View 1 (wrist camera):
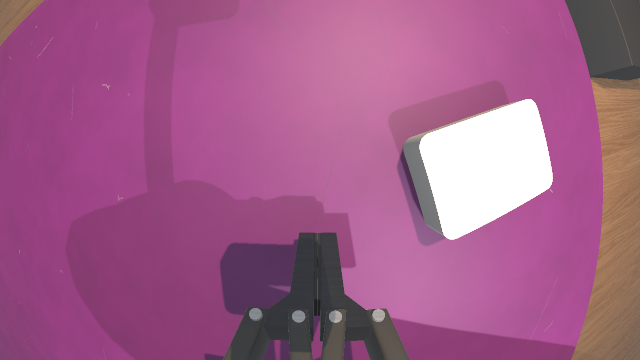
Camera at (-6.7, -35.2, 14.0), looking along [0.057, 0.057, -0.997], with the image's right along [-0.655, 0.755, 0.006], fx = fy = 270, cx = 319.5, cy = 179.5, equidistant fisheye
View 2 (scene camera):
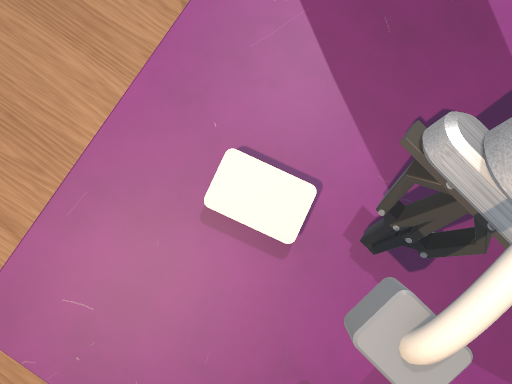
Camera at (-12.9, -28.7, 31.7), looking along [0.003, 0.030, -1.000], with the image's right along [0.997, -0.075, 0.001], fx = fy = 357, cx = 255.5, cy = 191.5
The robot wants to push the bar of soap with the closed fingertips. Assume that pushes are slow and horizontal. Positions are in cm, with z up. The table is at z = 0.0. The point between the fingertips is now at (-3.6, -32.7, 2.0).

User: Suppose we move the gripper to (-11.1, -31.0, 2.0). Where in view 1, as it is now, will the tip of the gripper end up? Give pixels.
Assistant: (445, 148)

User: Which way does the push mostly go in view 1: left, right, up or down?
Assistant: right

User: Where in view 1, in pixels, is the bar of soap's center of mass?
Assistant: (485, 163)

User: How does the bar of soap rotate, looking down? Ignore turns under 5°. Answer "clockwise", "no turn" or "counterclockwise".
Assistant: clockwise

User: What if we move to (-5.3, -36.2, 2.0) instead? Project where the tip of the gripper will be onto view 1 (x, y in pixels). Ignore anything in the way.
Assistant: (282, 168)
